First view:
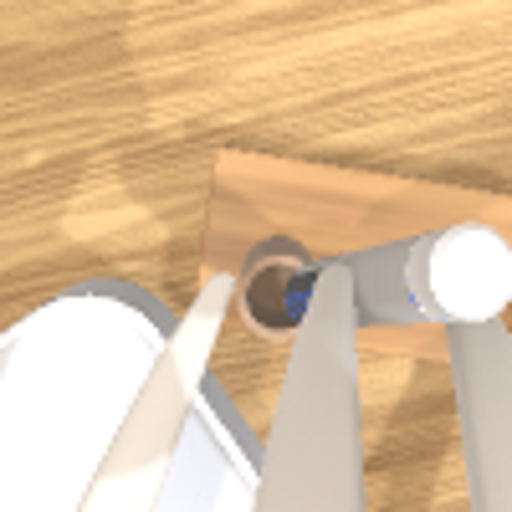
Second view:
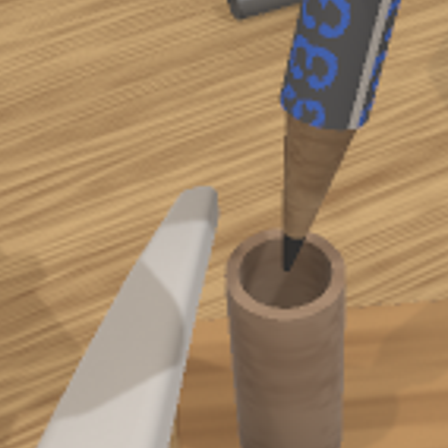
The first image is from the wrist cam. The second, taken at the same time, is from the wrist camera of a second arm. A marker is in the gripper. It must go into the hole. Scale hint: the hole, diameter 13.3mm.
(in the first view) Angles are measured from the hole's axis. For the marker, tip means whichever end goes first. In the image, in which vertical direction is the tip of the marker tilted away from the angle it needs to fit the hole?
Down
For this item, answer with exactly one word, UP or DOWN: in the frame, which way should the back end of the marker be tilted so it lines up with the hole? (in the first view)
DOWN
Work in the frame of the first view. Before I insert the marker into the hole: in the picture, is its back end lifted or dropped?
Lifted
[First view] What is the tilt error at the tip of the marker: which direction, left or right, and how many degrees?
Left, 15°
